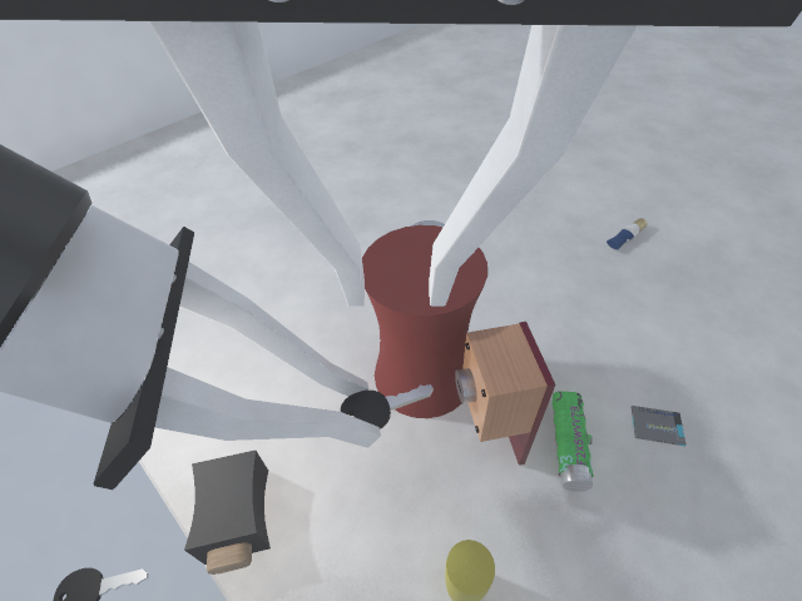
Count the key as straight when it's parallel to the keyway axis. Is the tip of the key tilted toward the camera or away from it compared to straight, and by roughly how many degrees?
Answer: Away from the camera, 9°
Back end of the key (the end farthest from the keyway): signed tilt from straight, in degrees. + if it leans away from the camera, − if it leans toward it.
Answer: -9°
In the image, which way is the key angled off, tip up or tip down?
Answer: Tip up
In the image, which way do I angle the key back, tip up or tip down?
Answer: Tip down
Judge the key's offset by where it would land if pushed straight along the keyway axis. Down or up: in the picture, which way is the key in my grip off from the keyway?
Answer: up
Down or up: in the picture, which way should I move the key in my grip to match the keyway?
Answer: down
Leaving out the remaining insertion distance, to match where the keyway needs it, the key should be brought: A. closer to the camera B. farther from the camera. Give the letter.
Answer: B
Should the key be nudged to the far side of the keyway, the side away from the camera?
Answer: Yes
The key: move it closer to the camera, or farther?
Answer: Farther
